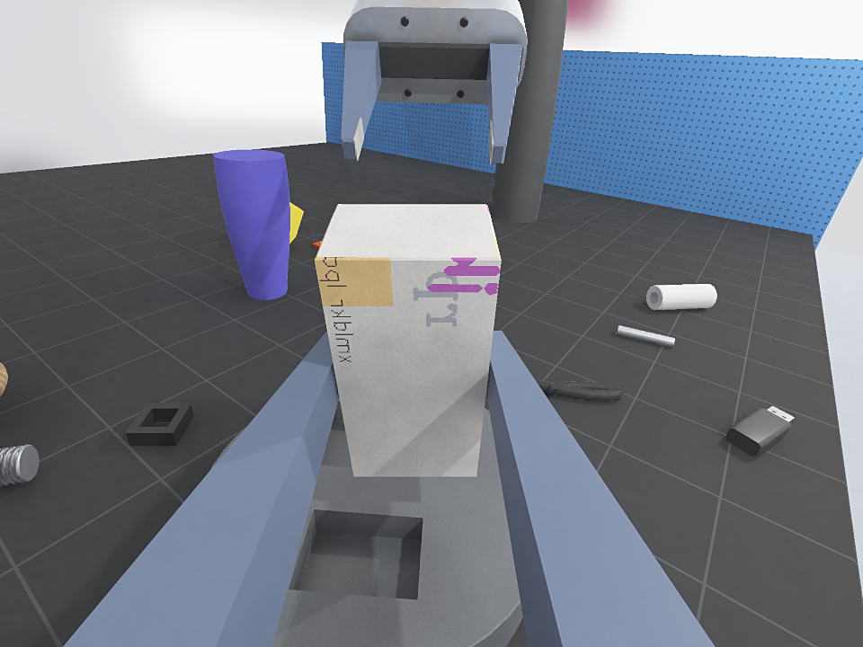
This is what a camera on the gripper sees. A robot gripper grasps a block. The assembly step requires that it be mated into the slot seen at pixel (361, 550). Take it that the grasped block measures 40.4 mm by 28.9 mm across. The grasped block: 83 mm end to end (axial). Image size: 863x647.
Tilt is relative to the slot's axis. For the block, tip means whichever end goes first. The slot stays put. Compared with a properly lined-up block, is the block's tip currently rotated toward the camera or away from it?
The tip is rotated 8.6° away from the camera.
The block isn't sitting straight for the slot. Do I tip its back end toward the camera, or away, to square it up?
Away
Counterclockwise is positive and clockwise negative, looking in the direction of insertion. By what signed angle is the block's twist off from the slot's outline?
+2.8°
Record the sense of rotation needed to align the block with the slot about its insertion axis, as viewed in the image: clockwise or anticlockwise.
clockwise
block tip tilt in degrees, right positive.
3.8
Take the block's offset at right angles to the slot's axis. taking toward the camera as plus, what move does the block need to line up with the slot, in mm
+20.5 mm
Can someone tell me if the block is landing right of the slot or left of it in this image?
It's landing right of it.
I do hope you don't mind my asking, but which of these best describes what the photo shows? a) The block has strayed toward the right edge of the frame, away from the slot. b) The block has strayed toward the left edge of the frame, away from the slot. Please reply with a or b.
a
